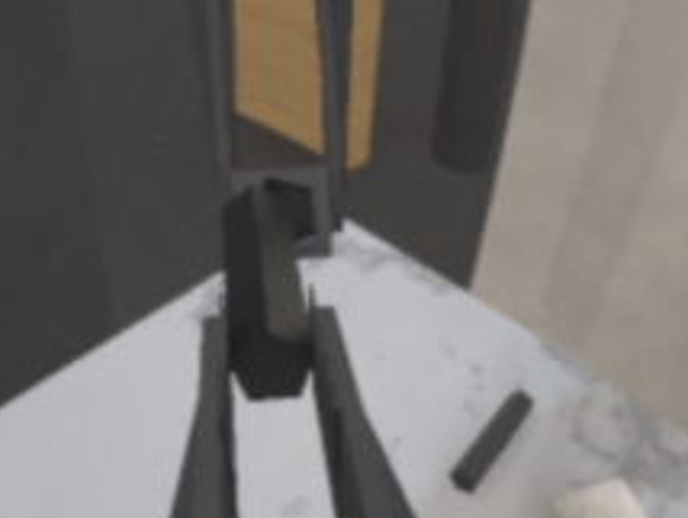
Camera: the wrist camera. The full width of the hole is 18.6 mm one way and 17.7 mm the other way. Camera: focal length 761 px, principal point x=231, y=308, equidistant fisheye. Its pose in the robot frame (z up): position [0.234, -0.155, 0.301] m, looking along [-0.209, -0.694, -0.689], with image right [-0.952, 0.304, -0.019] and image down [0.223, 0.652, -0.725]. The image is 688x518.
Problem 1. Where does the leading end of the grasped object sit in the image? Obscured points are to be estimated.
x=254, y=214
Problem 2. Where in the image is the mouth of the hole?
x=282, y=214
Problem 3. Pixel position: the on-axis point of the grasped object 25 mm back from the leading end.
x=259, y=260
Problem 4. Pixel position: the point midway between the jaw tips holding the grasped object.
x=269, y=342
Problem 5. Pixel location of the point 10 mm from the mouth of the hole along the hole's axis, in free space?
x=280, y=214
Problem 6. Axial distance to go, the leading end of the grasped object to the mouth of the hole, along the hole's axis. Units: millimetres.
Hard to tell from nearly end-on: probably 0 to 11 mm. A side view would settle it.
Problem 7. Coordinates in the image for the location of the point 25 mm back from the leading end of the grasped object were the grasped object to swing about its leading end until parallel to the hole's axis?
x=245, y=213
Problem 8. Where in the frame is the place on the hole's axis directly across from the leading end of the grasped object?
x=281, y=214
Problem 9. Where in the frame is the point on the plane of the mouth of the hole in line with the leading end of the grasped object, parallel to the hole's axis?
x=255, y=214
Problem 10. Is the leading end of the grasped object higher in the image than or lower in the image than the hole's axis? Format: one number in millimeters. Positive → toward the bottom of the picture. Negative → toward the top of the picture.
-0.2
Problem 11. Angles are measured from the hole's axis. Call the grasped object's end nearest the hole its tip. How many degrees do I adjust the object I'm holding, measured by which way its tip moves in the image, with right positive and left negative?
7°
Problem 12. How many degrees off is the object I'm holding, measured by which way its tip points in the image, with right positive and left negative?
-7°
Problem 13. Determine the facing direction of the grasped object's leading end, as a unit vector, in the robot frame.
[-0.27, -0.94, -0.21]
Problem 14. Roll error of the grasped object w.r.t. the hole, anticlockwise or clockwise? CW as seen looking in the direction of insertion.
clockwise
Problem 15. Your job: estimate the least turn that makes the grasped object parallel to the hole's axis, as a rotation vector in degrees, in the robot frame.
[24, -6, -7]
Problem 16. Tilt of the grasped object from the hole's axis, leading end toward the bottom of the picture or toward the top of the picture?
up
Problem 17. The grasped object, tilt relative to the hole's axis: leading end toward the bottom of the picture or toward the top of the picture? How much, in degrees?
25° up
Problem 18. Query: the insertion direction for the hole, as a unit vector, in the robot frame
[-0.33, -0.73, -0.60]
